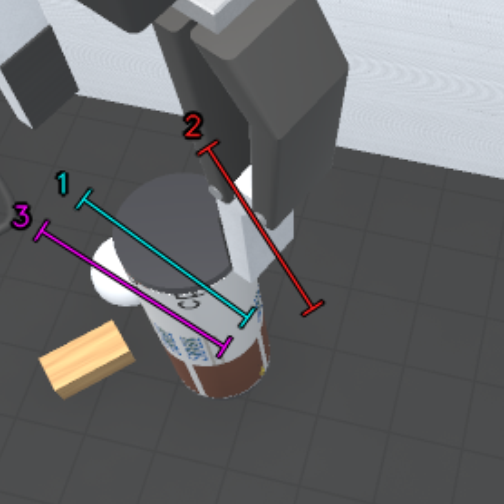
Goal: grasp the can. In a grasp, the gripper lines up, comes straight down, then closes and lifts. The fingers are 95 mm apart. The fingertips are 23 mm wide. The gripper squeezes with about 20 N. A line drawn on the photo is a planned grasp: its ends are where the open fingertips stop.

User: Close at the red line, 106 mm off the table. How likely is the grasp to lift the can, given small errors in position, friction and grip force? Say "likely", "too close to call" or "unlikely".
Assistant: unlikely
